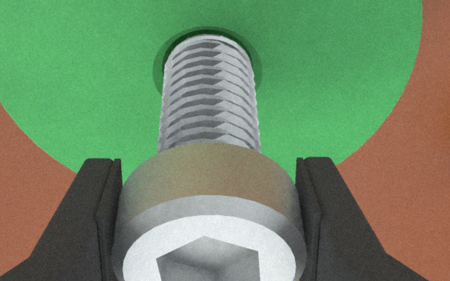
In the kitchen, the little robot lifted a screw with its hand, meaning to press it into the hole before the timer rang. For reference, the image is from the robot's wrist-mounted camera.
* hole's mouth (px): [207, 74]
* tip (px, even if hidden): [208, 69]
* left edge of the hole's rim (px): [161, 74]
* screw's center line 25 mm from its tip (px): [209, 143]
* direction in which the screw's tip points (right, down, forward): [-0.04, -0.66, 0.75]
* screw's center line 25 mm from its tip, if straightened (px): [209, 143]
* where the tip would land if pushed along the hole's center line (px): [208, 66]
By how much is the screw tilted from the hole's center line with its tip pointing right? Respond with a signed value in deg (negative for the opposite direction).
0
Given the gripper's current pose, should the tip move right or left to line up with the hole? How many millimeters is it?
0.3 mm left
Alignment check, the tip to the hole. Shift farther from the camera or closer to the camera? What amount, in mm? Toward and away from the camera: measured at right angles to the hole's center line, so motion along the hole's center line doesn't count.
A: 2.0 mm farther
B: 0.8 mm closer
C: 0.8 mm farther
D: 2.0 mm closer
A
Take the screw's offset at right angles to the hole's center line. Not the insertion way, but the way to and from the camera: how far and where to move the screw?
2.0 mm farther from the camera
